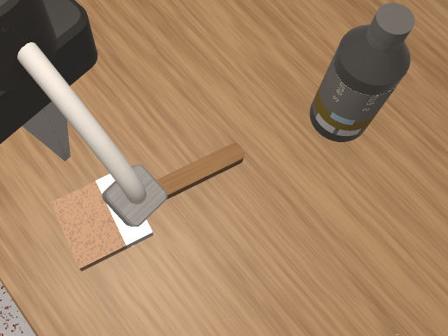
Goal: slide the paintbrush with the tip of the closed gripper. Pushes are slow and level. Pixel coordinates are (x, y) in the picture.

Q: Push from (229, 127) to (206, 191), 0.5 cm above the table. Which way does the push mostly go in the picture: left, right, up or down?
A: down

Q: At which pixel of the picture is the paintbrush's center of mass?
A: (132, 204)

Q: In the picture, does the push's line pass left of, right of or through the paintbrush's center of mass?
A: Right of it

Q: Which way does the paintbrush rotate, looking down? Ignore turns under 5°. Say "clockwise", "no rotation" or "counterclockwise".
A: clockwise
